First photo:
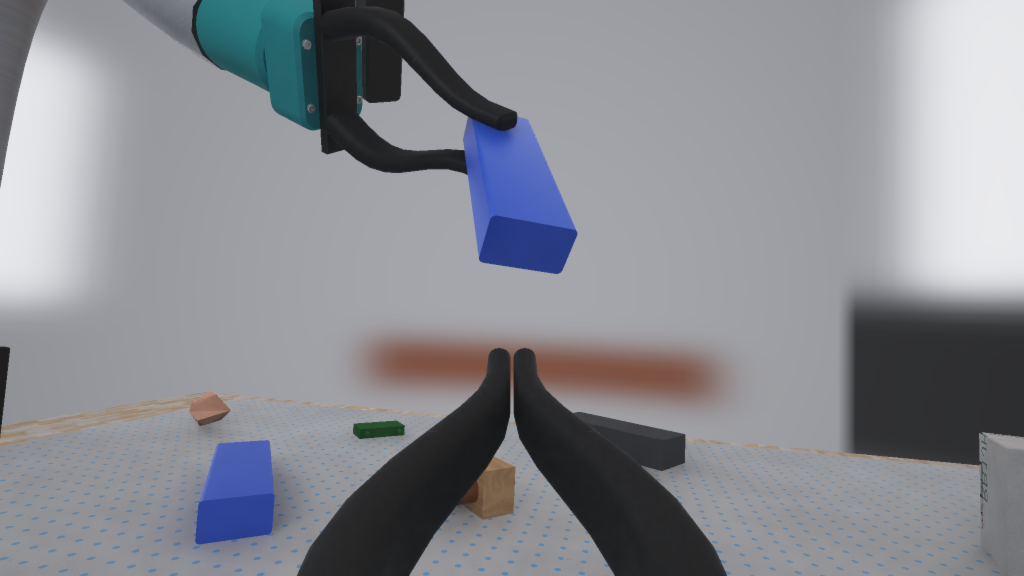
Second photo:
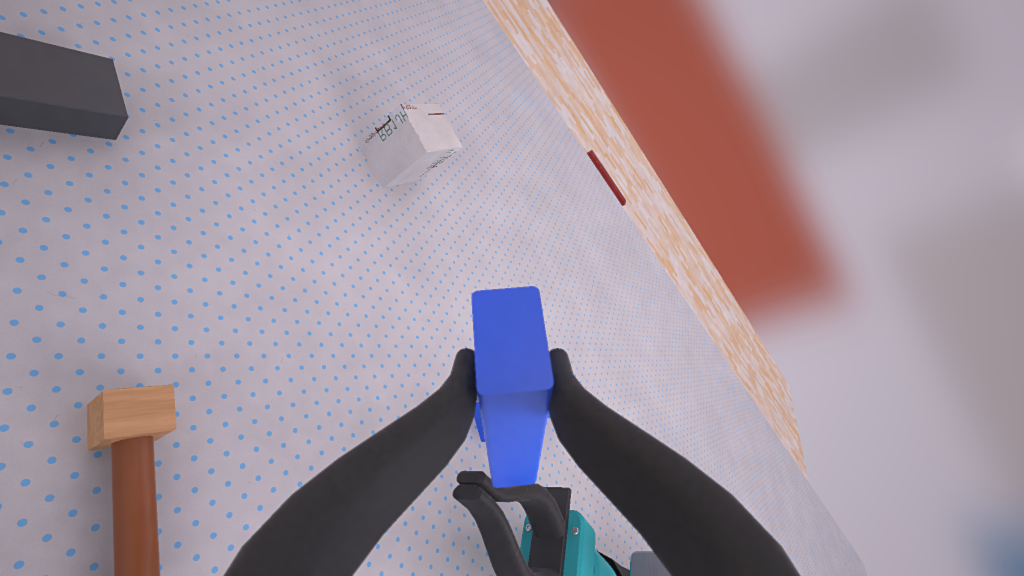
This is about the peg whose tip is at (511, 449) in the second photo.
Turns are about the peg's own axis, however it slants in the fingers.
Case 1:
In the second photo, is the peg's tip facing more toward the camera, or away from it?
away

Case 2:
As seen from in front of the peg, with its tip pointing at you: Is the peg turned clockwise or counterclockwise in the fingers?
clockwise
